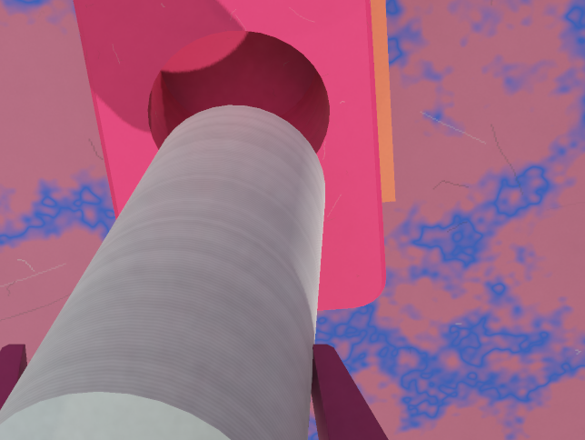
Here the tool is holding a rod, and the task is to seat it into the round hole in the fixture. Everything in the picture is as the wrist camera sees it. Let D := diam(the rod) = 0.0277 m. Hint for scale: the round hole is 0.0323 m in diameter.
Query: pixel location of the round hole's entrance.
[238, 115]
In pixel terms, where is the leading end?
[237, 189]
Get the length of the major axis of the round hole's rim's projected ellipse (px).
182 px
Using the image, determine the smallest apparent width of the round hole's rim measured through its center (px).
161 px
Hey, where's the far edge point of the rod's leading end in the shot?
[235, 269]
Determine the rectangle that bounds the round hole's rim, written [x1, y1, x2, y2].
[147, 30, 329, 192]
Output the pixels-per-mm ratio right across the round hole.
5.6
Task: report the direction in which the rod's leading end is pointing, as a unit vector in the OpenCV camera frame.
[0.18, -0.25, 0.95]
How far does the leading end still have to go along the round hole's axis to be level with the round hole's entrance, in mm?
21.6 mm
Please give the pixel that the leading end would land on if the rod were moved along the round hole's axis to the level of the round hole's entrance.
[237, 126]
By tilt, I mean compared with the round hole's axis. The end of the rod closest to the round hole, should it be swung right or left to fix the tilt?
It should be swung left.
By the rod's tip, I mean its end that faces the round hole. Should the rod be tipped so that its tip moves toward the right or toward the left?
Its tip should move toward the left.
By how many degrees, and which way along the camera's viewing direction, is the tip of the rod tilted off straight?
11° away from the camera
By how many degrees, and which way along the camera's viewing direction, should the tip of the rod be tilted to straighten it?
11° toward the camera
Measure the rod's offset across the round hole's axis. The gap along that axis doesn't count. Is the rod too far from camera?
Yes
